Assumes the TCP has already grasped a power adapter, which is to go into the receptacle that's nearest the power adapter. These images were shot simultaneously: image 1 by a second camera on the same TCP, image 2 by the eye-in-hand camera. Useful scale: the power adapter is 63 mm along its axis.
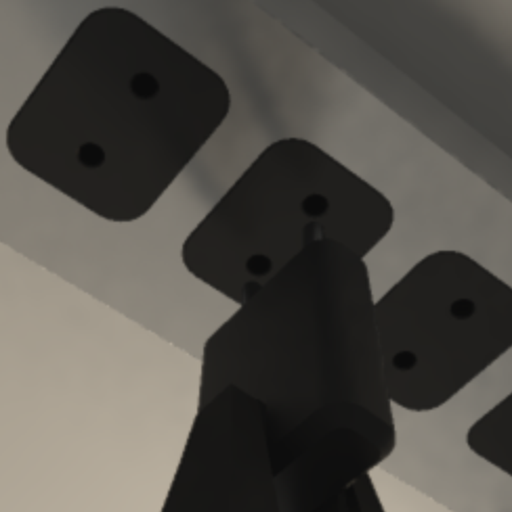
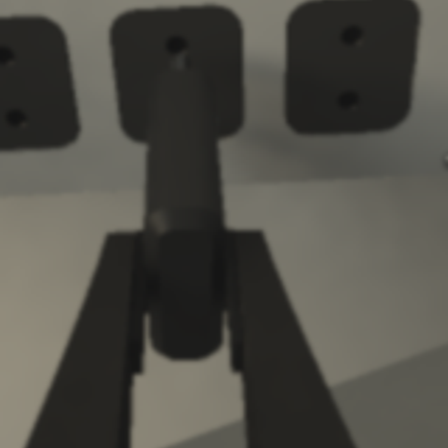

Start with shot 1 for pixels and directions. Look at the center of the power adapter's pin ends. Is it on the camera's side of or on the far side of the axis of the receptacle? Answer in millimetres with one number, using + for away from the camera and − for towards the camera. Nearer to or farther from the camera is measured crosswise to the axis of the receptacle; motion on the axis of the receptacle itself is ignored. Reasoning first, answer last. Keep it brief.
Shot 1: tip at [282, 259], receptacle at [286, 236]
Shot 2: tip at [181, 94], receptacle at [179, 78]
Let g be the gap along the axis, d the offset away from shot 1's camera, and s the offset to the right in shot 1
s ≈ -1.0 mm
In shot 1 it looks 4.7 mm out along the axis: 0.53 g + 0.85 d = 4.7
In shot 2 it looks 3.7 mm out along the axis: 0.54 g - 0.62 d + 0.58 s = 3.7
Solving: g = 8.3 mm, d = 0.3 mm
=> +0.3
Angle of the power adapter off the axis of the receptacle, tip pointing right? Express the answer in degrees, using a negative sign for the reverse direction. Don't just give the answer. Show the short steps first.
Tip at [282, 259]
50 mm back along its center line: [286, 435]
If it were straight, that would be at [286, 435]
The difference has a component of 0.6 px left
At about 6.43 px/mm, that's 0.6 / 6.43 = 0.1 mm
Its tail end leans asin(0.1 / 50) = 0° that way
=> 0
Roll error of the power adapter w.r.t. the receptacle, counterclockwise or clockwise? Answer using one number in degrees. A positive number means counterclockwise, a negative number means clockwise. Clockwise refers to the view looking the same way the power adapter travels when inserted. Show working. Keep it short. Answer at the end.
Across its tip, its midline runs from [274, 253] to [289, 265]
Matched to the receptacle, that would run from [274, 254] to [290, 264]
So it's rolled about 2° clockwise
=> -2
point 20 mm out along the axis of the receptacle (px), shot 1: [288, 290]
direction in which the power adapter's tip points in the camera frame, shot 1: [0.00, -0.51, 0.86]
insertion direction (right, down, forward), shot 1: [0.00, -0.51, 0.86]
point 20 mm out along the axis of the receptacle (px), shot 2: [179, 125]
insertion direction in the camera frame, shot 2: [0.00, -0.51, 0.86]
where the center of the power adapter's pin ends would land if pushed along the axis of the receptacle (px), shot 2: [180, 75]
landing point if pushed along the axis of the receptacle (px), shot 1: [281, 237]
